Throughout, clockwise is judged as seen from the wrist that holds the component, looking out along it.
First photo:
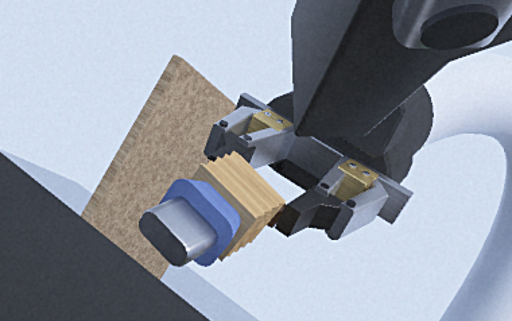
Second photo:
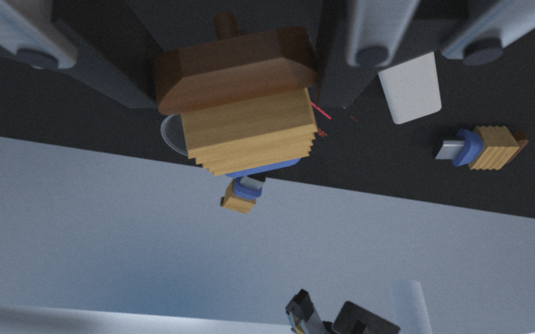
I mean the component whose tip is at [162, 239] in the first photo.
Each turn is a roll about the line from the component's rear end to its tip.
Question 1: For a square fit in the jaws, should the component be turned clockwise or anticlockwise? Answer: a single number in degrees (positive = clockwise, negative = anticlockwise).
12
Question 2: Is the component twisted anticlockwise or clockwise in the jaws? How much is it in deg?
Anticlockwise, 12 degrees
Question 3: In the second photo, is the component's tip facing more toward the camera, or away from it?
Away
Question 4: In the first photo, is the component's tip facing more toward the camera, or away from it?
Toward
